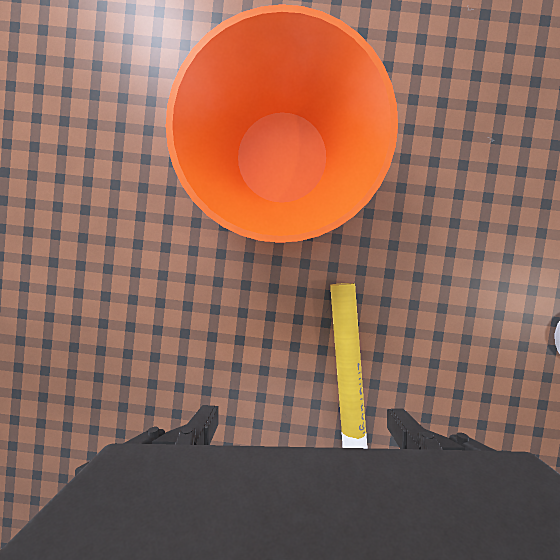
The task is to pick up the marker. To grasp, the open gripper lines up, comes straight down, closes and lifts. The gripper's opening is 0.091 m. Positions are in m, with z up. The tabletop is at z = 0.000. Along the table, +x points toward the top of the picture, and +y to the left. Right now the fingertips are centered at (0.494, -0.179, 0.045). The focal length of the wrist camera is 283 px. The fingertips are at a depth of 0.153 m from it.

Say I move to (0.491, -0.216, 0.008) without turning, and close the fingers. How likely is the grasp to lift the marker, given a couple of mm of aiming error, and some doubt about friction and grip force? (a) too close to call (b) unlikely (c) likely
a
